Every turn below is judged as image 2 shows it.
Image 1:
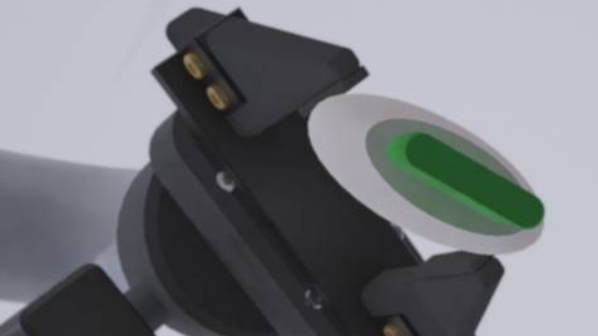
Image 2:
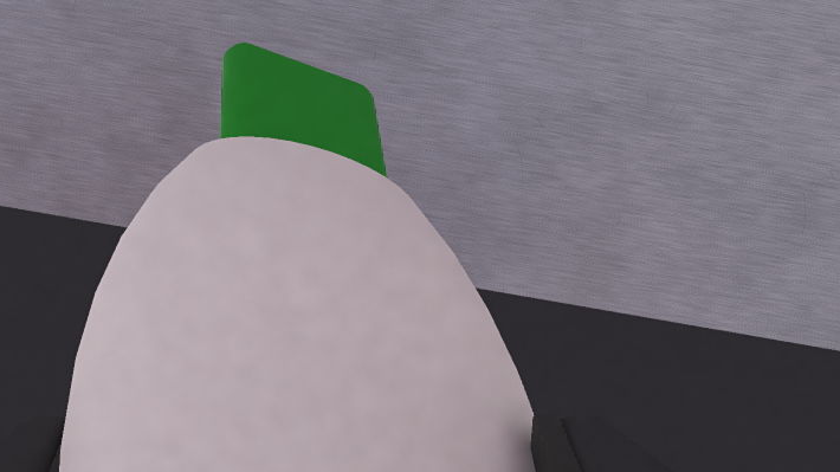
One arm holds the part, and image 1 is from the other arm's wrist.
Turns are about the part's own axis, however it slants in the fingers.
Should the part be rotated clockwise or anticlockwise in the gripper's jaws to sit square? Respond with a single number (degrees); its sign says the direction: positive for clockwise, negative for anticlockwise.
-25.1
